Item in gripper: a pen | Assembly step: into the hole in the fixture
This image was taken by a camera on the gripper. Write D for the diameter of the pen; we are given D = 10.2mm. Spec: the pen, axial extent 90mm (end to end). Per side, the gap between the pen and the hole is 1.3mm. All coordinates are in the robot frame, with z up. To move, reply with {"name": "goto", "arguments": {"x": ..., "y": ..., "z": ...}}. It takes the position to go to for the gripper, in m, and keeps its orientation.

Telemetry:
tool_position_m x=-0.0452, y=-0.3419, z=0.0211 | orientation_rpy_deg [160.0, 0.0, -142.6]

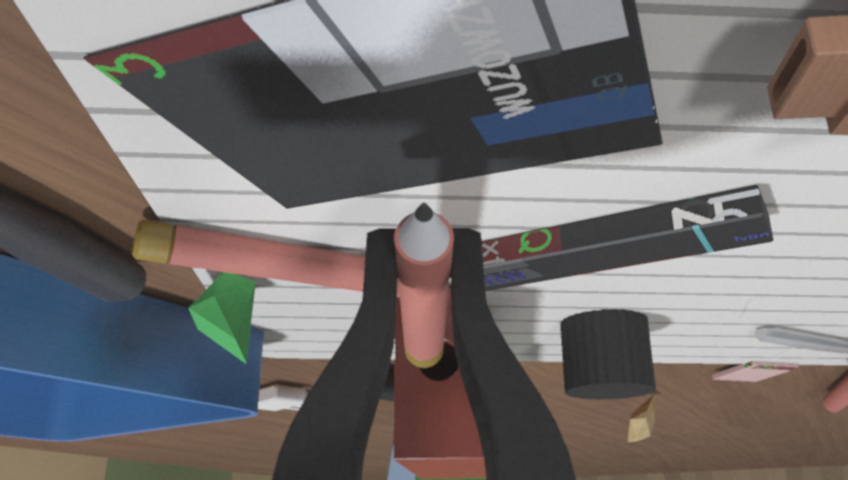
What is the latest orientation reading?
[160.0, 0.0, -142.6]
